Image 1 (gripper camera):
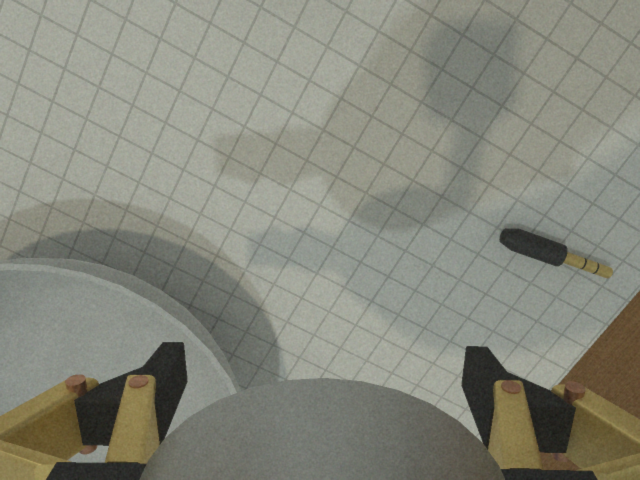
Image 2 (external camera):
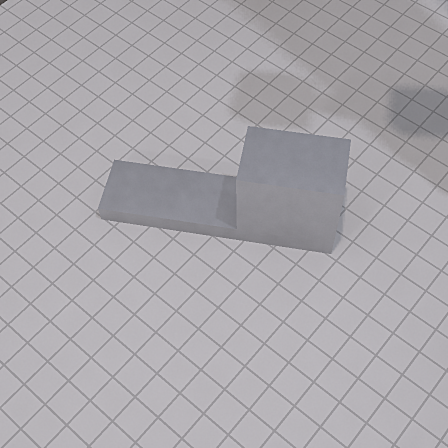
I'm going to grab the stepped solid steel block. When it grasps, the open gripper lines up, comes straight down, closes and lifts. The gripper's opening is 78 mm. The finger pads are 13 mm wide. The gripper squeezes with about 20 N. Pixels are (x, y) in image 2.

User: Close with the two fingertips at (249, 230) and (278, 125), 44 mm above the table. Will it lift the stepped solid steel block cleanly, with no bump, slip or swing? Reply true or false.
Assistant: true

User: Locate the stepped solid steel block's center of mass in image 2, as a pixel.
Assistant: (262, 193)
